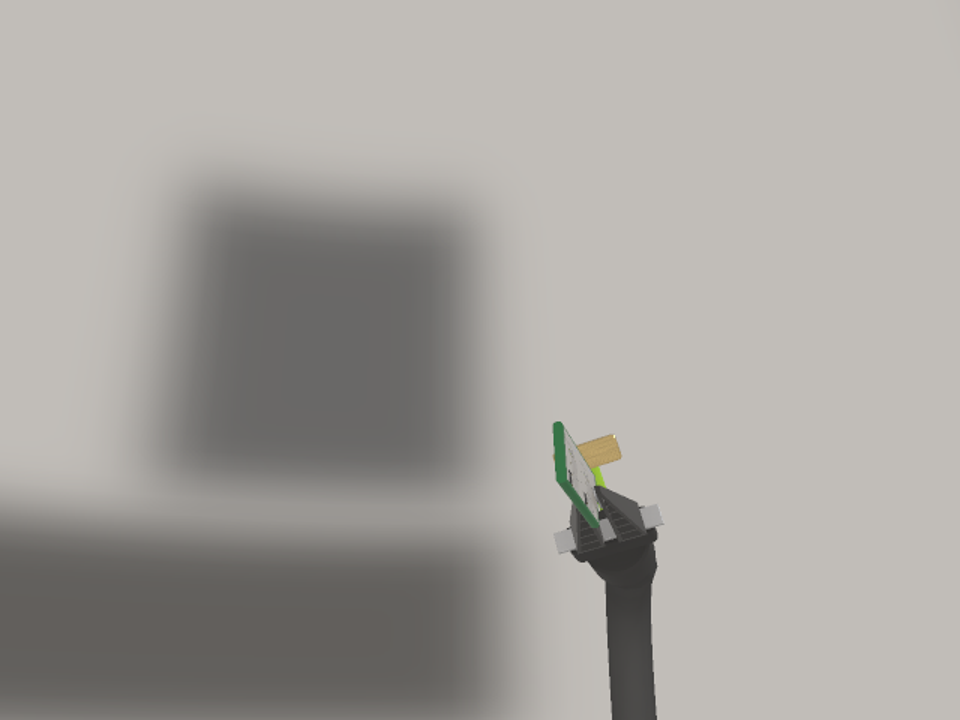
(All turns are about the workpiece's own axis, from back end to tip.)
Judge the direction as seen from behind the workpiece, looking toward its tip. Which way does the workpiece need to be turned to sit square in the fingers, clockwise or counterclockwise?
Clockwise

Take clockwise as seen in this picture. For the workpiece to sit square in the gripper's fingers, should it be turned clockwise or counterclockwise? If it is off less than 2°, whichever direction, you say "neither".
Counterclockwise

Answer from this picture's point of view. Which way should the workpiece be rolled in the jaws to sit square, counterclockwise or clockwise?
Counterclockwise

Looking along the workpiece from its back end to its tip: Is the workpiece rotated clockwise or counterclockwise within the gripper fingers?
Counterclockwise
